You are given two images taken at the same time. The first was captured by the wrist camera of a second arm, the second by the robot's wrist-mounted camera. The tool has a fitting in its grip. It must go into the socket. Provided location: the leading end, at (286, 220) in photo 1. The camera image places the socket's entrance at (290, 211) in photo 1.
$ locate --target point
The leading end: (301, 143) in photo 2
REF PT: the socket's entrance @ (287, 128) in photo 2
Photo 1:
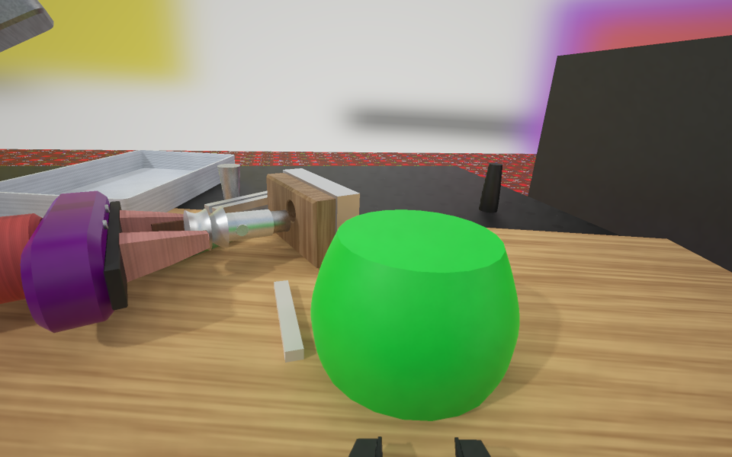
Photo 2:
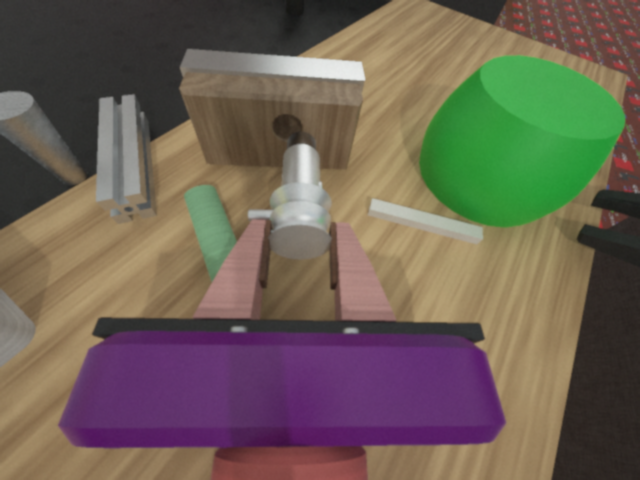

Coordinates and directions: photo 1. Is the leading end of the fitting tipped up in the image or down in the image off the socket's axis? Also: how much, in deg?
down, 3°

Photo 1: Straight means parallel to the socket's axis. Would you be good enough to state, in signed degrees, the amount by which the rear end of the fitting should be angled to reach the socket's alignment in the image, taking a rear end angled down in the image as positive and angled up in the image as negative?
+3°

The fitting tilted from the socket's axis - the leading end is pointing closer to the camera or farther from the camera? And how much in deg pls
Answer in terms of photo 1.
0°

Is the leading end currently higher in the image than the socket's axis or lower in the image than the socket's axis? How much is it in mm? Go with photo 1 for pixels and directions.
lower, 6.5 mm

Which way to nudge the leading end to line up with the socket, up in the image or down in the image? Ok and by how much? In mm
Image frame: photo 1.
up, 6.5 mm

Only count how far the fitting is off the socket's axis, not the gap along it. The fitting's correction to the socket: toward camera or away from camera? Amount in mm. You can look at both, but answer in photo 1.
Away from camera, 6.3 mm.

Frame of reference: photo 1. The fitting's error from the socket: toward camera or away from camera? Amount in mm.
Toward camera, 6.3 mm.
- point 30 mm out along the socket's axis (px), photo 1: (251, 217)
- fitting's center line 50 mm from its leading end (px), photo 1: (215, 228)
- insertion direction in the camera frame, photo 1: [0.82, -0.16, 0.54]
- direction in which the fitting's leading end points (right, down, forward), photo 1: [0.83, -0.12, 0.55]
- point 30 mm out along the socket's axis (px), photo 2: (285, 167)
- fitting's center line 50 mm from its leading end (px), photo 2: (300, 212)
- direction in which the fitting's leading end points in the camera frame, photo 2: [-0.03, -0.84, 0.54]
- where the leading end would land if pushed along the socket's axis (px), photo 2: (301, 135)
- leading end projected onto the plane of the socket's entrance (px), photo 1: (295, 219)

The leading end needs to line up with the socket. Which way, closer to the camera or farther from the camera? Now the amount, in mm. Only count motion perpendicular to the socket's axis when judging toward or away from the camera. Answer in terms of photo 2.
closer, 3.8 mm

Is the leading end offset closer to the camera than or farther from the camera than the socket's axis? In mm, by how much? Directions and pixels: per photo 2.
farther, 3.8 mm
